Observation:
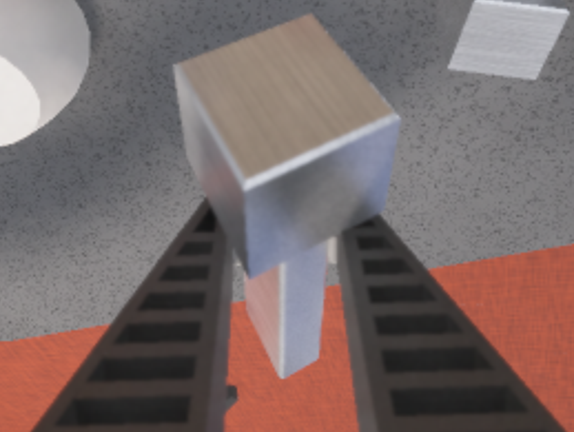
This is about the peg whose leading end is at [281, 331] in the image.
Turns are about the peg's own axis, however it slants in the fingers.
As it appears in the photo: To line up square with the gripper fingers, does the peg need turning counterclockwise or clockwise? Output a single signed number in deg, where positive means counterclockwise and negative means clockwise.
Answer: -27
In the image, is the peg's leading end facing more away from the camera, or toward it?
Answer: Away
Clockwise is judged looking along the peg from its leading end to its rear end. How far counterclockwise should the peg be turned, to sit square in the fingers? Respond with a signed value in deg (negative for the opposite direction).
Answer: 27
